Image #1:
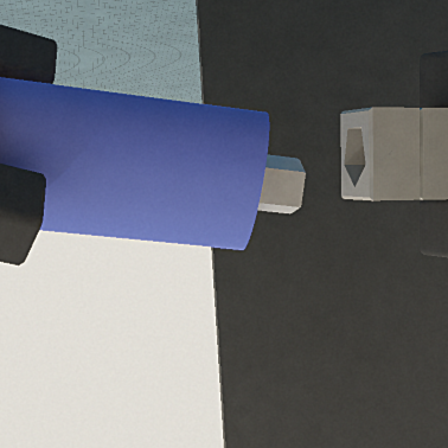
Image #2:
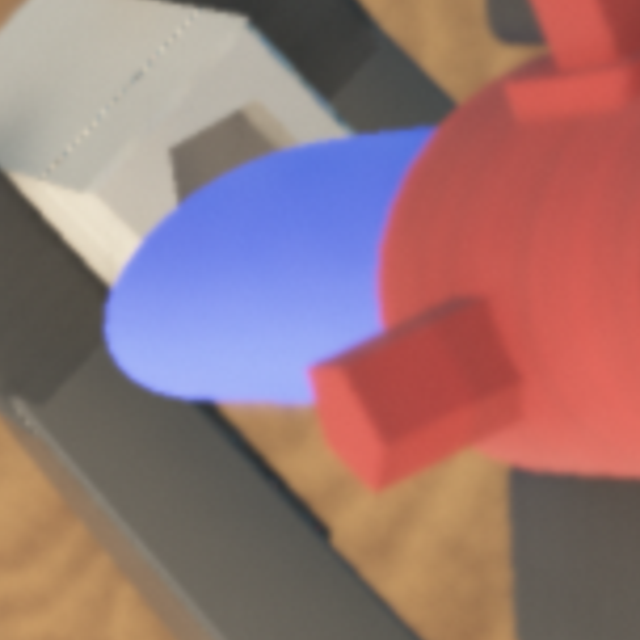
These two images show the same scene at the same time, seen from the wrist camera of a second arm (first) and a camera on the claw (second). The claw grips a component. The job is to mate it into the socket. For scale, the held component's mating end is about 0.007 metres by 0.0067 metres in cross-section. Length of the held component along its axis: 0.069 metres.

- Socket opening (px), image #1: (354, 154)
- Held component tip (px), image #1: (298, 187)
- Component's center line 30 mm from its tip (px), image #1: (50, 159)
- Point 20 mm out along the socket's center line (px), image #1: (199, 154)
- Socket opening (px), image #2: (244, 186)
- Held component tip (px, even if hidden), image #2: (240, 269)
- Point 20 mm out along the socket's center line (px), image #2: (399, 232)
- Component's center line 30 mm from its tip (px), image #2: (523, 256)
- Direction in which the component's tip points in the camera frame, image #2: [-0.39, -0.03, 0.92]
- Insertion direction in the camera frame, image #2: [-0.35, -0.16, 0.92]
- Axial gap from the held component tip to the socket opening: 7.6 mm
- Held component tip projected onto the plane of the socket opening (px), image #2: (187, 250)
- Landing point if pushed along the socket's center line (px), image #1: (355, 186)

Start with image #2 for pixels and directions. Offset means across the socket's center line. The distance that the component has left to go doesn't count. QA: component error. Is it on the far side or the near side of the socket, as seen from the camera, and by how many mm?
Near side, 1.7 mm

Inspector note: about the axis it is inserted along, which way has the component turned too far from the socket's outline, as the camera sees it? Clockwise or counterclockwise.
clockwise

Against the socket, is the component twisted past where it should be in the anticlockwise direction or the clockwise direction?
clockwise

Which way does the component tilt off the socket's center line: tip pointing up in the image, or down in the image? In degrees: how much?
Down, 8 deg
